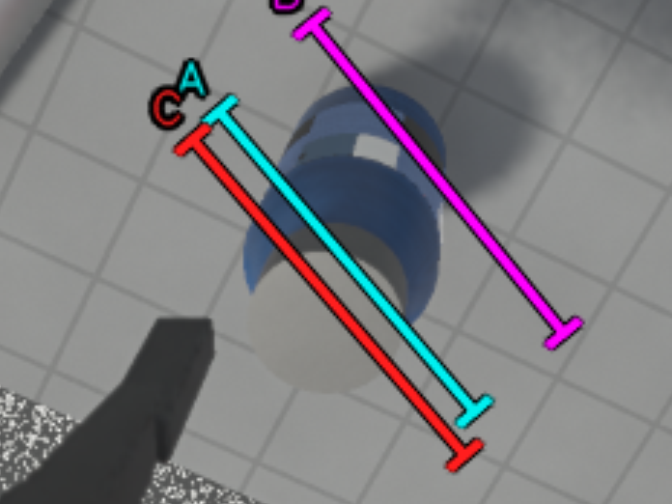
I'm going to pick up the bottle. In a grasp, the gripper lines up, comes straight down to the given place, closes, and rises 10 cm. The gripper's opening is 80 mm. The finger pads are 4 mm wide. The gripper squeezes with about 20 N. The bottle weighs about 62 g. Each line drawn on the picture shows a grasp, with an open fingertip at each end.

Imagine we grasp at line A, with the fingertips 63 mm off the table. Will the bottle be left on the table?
No
